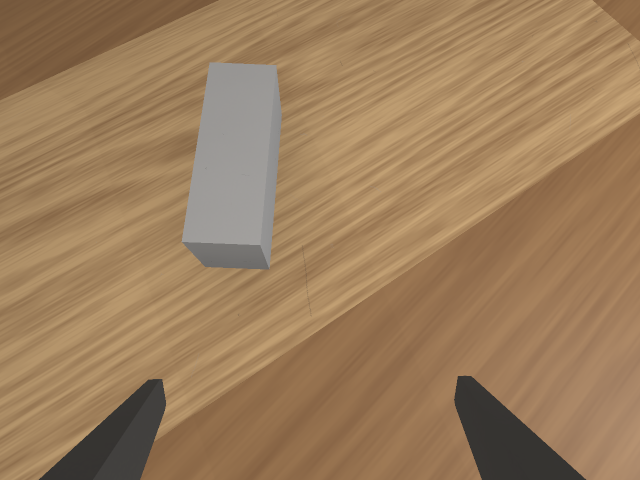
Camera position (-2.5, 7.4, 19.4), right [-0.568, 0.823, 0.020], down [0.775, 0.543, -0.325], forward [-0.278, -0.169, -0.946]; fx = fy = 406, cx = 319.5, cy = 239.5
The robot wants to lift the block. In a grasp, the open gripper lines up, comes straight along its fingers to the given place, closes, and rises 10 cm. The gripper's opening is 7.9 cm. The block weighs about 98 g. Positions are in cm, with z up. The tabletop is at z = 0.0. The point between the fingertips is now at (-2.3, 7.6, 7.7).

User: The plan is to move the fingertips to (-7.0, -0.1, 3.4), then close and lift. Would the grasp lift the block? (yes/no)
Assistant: yes

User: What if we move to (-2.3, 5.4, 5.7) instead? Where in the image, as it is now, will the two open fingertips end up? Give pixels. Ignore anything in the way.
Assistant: (132, 347) and (375, 345)

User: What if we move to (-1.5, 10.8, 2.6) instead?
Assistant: (263, 458) and (476, 455)

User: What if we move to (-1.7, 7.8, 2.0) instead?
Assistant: (207, 401) and (405, 399)
